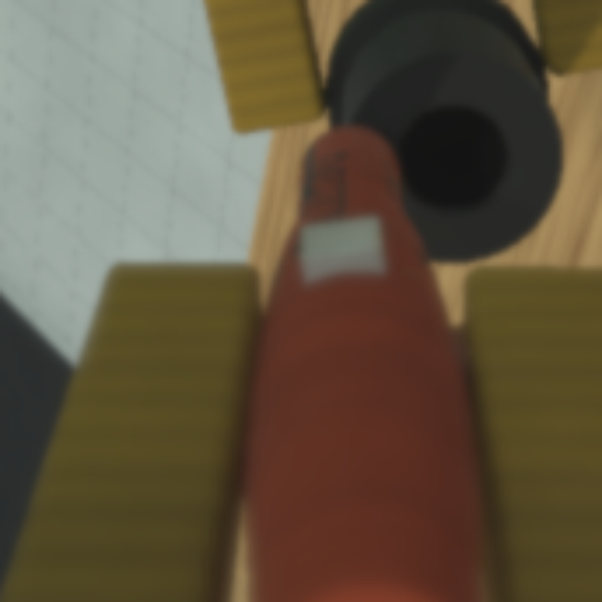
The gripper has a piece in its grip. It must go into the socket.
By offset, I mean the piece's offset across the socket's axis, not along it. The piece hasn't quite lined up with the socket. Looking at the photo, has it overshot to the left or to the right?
It has overshot to the left.
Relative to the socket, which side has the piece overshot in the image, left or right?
Left
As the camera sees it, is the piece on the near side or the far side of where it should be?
the near side
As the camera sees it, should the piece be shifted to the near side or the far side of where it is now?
the far side
